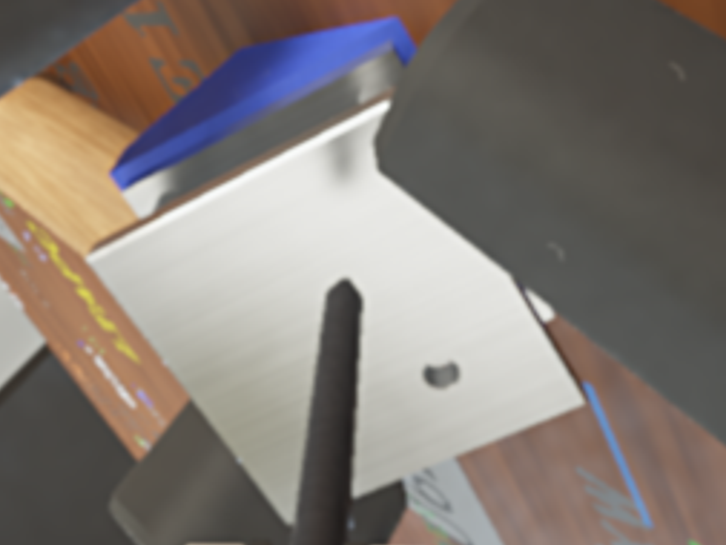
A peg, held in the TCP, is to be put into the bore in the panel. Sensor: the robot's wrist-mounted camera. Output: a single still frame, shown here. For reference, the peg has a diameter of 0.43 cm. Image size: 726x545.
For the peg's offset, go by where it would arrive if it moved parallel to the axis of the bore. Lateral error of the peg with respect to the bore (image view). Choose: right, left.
Left

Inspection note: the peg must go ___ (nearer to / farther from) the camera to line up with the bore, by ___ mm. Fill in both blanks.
Farther from, 23.0 mm

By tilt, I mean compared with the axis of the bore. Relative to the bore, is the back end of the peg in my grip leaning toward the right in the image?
No

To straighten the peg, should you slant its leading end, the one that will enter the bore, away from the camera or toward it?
away

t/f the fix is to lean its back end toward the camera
true
